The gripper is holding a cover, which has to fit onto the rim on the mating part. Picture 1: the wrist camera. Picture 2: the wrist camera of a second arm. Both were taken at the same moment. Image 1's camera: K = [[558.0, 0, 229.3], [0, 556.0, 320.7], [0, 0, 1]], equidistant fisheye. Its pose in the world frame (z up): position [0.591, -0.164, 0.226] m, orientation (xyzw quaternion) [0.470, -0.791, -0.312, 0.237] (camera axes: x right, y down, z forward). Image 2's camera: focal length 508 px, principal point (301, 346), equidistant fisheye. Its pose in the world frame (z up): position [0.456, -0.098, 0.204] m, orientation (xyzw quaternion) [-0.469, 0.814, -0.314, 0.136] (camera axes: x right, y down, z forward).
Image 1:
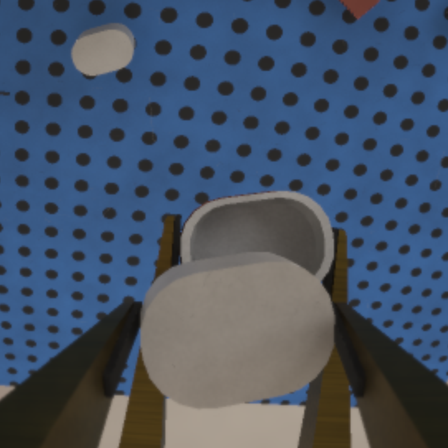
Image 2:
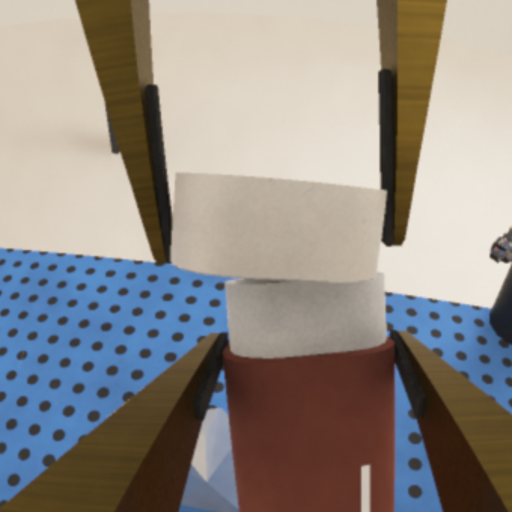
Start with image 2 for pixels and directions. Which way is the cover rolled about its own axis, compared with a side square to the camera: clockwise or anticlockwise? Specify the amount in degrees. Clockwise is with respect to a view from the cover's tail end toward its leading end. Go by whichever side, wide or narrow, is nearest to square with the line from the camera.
9.9 deg anticlockwise

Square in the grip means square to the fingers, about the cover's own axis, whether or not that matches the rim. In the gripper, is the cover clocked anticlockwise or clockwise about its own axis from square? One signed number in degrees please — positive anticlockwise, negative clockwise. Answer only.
8.0

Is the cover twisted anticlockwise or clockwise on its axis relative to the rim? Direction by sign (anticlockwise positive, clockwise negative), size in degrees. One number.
0.8

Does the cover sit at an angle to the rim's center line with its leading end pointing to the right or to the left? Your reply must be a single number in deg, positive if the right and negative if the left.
-8.4

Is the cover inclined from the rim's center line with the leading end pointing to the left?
yes

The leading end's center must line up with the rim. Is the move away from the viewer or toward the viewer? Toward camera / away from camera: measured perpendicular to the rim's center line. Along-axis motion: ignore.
away

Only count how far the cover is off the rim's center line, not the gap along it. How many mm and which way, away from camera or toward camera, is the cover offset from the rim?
15.0 mm toward the camera.

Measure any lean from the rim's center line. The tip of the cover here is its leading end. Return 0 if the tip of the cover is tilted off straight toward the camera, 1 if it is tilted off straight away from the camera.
1

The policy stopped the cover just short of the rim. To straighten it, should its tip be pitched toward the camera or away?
Its tip should be pitched toward the camera.

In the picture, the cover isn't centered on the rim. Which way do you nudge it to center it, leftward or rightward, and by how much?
Rightward, 5.7 mm
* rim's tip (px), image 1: (257, 246)
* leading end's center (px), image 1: (228, 317)
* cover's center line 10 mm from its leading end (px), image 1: (236, 329)
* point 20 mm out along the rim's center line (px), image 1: (264, 245)
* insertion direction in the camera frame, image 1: [-0.01, -0.12, 0.99]
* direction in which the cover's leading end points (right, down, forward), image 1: [-0.15, -0.24, 0.96]
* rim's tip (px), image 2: (304, 276)
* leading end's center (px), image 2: (273, 266)
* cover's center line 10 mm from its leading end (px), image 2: (278, 209)
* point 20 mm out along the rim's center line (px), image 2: (299, 180)
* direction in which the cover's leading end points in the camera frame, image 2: [-0.09, 0.95, 0.31]
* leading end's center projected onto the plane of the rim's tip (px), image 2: (275, 284)
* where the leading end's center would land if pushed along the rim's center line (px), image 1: (228, 315)
